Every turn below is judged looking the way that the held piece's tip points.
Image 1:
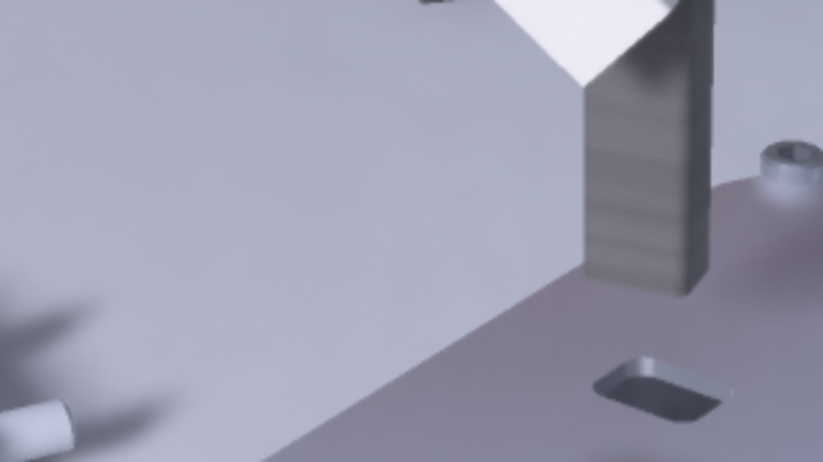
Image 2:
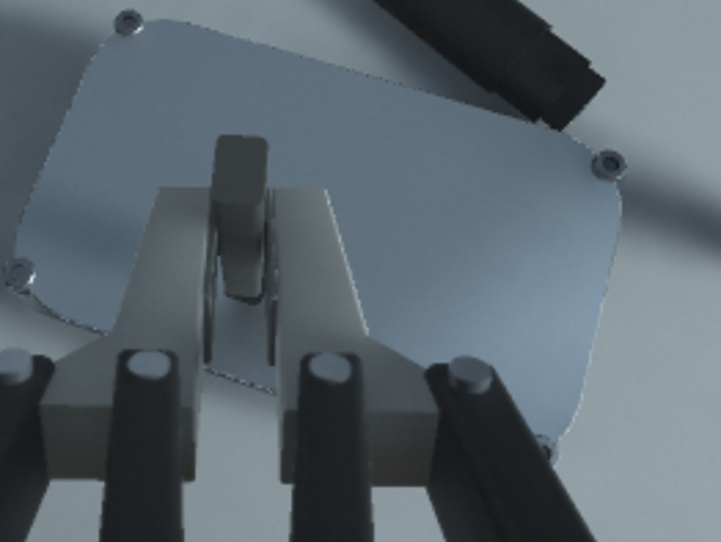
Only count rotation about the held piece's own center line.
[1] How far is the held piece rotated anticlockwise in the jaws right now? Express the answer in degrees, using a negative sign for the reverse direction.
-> -4
